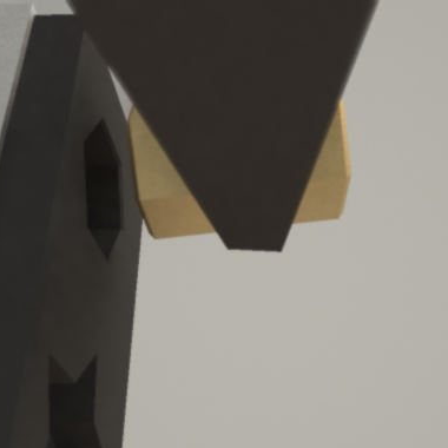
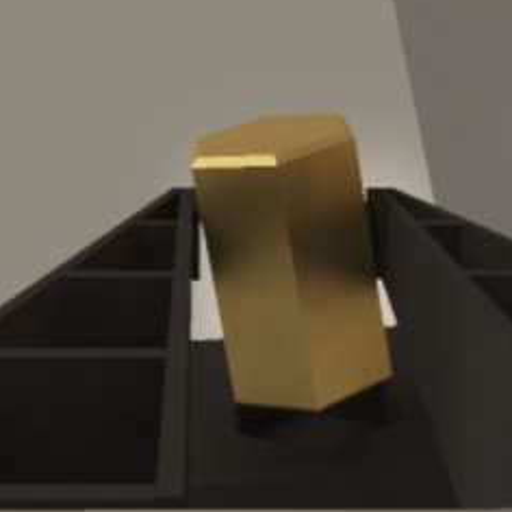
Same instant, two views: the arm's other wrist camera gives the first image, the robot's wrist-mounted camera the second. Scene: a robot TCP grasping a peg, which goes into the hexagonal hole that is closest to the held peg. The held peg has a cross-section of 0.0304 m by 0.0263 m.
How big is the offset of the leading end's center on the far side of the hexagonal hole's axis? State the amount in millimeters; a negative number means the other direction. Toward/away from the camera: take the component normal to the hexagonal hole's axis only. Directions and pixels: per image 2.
-6.4
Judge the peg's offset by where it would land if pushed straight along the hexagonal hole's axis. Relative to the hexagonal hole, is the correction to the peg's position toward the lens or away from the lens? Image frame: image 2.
Away from the lens
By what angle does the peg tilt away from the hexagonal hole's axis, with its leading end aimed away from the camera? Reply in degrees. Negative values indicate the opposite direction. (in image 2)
0.5
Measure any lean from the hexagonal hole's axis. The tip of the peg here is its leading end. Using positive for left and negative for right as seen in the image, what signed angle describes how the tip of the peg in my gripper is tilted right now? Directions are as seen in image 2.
-5.8°
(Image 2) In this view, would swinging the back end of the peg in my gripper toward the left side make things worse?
Yes
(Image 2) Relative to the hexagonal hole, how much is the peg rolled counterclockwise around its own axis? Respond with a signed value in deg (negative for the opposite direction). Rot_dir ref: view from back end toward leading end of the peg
0.2
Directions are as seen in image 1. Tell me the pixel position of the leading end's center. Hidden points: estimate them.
x=140, y=170
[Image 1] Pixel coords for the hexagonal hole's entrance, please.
x=106, y=192
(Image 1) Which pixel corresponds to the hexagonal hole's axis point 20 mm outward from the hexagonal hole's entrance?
x=194, y=190
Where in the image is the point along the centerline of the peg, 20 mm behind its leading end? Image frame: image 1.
x=232, y=160
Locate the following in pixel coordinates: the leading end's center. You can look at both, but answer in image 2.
x=310, y=374
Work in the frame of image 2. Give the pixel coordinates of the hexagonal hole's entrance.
x=314, y=405
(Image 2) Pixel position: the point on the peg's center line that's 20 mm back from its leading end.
x=291, y=267
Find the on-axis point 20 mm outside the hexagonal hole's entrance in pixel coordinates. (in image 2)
x=308, y=301
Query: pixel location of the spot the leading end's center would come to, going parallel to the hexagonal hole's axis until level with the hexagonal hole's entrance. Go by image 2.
x=313, y=422
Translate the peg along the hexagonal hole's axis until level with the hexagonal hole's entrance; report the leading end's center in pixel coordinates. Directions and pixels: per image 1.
x=99, y=171
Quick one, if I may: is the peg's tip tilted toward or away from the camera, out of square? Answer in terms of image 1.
Toward
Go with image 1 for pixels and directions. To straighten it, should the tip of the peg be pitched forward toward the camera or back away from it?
The tip should be pitched back away from the camera.
